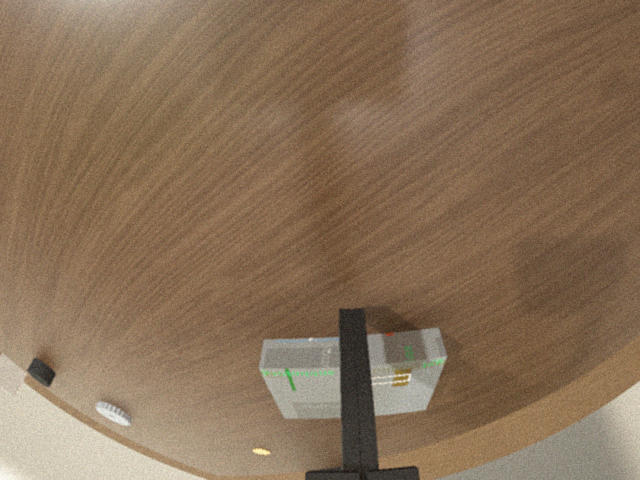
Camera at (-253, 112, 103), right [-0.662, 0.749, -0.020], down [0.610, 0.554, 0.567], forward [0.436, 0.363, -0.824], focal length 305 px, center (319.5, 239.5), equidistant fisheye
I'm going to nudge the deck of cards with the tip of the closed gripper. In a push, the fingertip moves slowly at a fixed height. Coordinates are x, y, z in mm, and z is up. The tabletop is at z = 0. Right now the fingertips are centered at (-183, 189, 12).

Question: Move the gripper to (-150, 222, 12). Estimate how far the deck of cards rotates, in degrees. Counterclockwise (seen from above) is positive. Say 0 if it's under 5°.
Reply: 0
